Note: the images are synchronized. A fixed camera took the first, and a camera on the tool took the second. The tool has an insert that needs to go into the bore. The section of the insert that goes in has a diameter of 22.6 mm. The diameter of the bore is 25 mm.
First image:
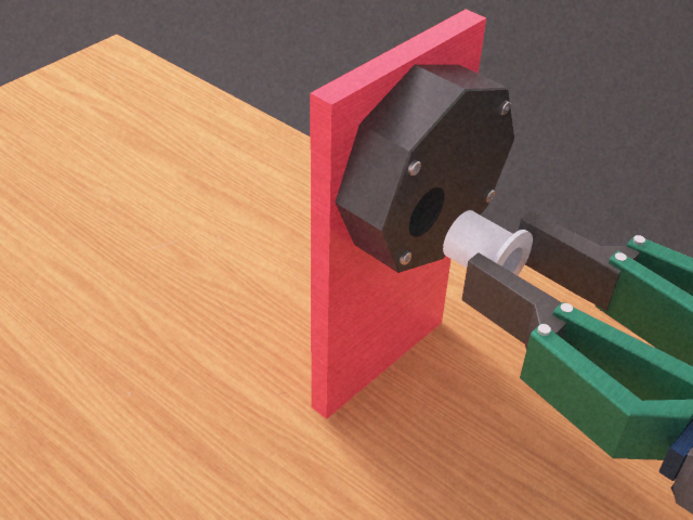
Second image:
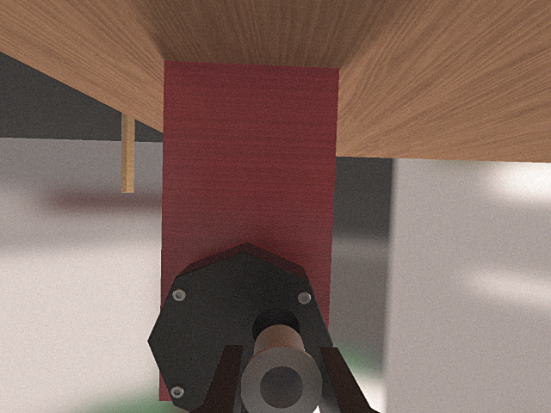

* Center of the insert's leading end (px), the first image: [459, 233]
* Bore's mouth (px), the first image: [427, 212]
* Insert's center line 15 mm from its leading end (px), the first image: [487, 249]
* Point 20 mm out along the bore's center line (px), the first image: [462, 233]
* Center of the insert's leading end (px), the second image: [279, 348]
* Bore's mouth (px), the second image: [276, 330]
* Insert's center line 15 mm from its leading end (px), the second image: [280, 367]
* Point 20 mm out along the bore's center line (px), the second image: [277, 350]
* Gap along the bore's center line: 18.9 mm
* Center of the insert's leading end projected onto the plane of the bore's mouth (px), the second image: [277, 330]
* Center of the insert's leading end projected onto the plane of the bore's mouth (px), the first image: [425, 213]

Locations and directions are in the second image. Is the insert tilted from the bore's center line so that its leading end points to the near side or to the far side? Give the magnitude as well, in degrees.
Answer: 0.0°

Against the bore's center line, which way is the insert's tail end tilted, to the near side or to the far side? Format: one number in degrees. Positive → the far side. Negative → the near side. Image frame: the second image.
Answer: 0.0

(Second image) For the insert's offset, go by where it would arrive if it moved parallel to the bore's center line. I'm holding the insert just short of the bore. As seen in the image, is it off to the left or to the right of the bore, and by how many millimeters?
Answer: To the right, 0.8 mm
